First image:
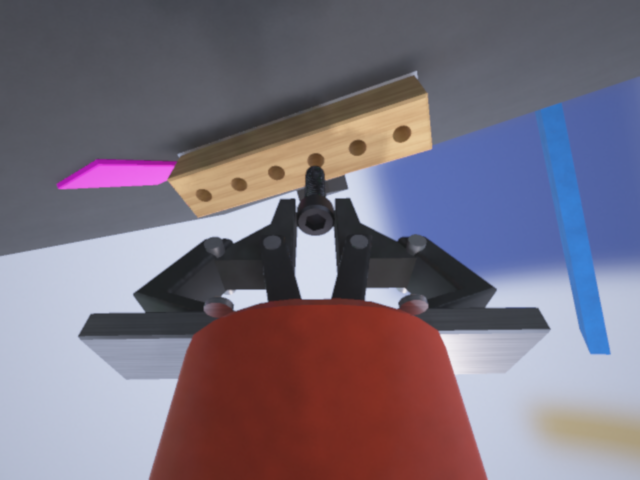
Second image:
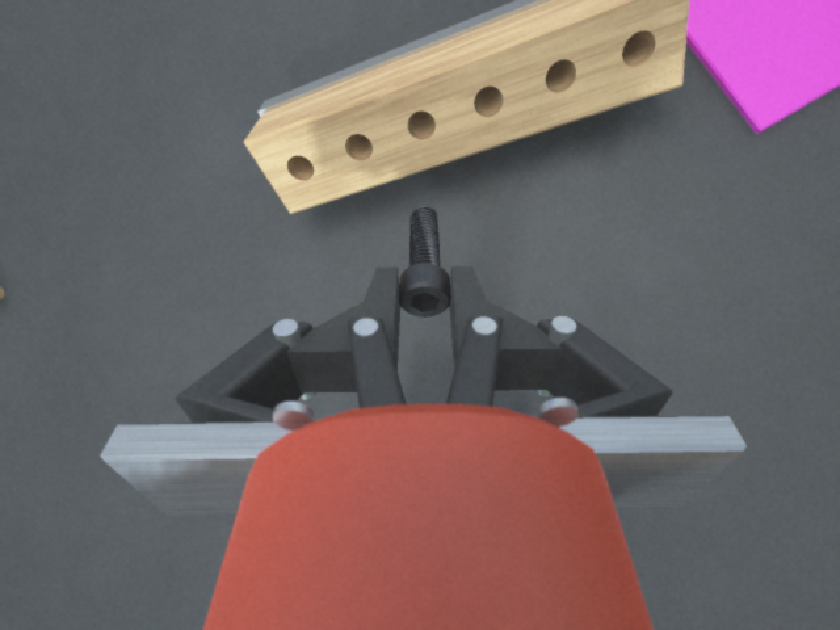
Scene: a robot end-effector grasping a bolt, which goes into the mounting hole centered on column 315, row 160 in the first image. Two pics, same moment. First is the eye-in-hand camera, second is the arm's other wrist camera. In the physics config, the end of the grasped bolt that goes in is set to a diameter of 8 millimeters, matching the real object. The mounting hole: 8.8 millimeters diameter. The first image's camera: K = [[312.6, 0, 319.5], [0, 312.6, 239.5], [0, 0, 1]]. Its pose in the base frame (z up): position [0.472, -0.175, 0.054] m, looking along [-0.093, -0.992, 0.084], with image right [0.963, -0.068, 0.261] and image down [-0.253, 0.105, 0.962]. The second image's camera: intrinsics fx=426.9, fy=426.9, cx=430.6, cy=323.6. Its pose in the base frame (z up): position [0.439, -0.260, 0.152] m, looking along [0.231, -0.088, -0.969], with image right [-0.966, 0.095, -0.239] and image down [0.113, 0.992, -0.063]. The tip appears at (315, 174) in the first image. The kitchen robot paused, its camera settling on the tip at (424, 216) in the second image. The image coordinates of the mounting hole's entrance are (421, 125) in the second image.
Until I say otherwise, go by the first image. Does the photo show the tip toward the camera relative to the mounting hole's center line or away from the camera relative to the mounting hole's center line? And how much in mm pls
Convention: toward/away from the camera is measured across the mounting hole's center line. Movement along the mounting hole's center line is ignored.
Toward, 12.7 mm
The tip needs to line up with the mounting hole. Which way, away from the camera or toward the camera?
Away
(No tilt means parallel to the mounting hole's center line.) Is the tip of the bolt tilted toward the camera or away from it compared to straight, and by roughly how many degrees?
Away from the camera, 5°
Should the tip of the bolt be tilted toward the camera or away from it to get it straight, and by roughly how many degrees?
Toward the camera, 5°
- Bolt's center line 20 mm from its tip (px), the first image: (315, 201)
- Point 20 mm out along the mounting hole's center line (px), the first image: (316, 184)
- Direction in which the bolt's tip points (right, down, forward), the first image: [-0.02, -0.64, 0.77]
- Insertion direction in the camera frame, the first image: [-0.02, -0.70, 0.71]
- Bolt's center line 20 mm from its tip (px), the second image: (424, 266)
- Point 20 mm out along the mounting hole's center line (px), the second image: (421, 154)
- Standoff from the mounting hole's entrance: 31.5 mm
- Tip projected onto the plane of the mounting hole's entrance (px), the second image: (423, 164)
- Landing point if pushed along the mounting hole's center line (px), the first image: (314, 136)
